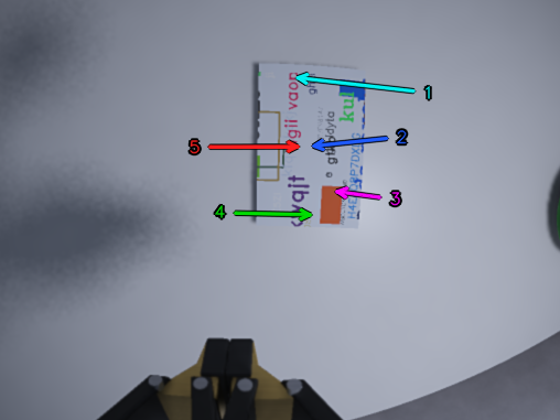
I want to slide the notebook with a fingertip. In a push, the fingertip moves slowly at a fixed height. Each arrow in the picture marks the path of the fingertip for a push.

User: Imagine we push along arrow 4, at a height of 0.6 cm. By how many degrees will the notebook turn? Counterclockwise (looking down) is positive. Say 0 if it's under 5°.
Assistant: 30
